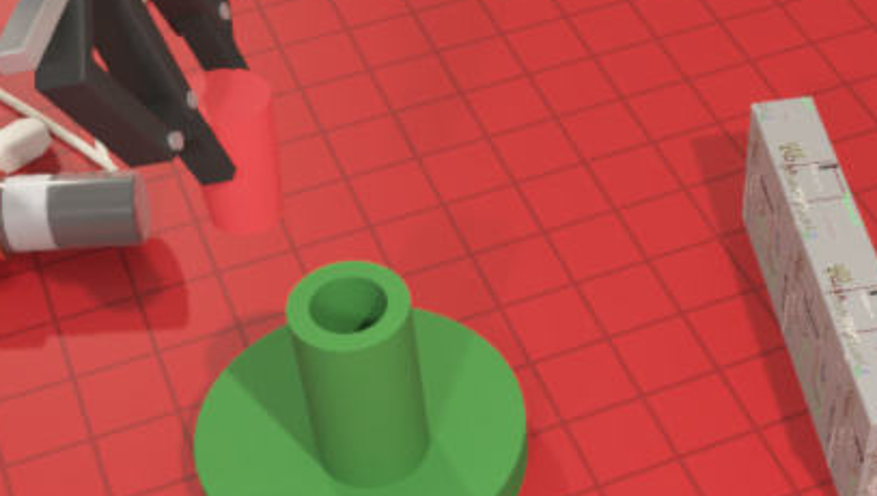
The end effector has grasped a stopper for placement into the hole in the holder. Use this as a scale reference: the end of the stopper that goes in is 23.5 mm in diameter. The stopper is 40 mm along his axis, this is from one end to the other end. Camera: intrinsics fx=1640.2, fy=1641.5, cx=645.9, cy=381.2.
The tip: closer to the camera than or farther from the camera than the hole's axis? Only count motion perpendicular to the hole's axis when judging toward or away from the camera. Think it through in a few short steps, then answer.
Tip at x=246, y=210, hole at x=348, y=304
Gap along the axis ≈ 38.1 mm
Pushed straight in, it lands at x=268, y=301
Its miss has a component of 18.0 px farther from the camera
Scale that way ≈ 2.38 px/mm
Offset = 18.0 / 2.38 = 7.6 mm
Final answer: Farther

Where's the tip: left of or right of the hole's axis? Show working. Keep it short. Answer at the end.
Tip at x=246, y=210, hole at x=348, y=304
Gap along the axis ≈ 38.1 mm
Pushed straight in, it lands at x=268, y=301
Its miss has a component of 77.7 px left
Scale that way ≈ 3.36 px/mm
Offset = 77.7 / 3.36 = 23.1 mm
Final answer: Left

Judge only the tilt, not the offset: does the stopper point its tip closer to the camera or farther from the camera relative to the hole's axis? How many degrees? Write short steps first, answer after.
If it were straight, the stopper would be seen about 48° from end-on
It's seen about 50° from end-on
Its tail end leans 50 - 48 = 2° farther from the camera, so its tip points closer to the camera
Final answer: Closer, 2°

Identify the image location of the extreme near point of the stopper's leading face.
x=251, y=234

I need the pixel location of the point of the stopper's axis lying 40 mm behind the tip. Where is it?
x=223, y=97

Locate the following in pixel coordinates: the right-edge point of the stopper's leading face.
x=283, y=204

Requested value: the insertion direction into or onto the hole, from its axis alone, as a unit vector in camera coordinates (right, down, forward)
[-0.01, 0.65, 0.76]

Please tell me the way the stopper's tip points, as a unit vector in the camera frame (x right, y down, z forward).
[-0.02, 0.68, 0.73]

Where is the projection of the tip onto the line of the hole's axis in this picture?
x=331, y=213

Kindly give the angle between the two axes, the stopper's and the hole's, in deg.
3°
